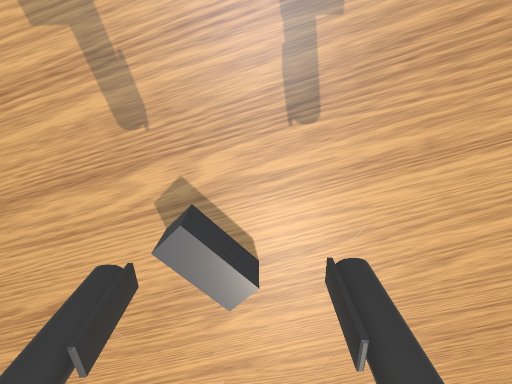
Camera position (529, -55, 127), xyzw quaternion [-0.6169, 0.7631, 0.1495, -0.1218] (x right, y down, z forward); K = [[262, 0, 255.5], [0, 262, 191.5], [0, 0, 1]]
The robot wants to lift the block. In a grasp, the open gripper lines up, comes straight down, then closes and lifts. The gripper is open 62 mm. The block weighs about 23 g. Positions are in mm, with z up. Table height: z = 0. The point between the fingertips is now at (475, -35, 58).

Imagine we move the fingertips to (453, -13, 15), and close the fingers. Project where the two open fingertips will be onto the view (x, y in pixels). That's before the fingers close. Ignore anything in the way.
(147, 259) and (267, 256)

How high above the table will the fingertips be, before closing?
15 mm

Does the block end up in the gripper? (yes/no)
yes
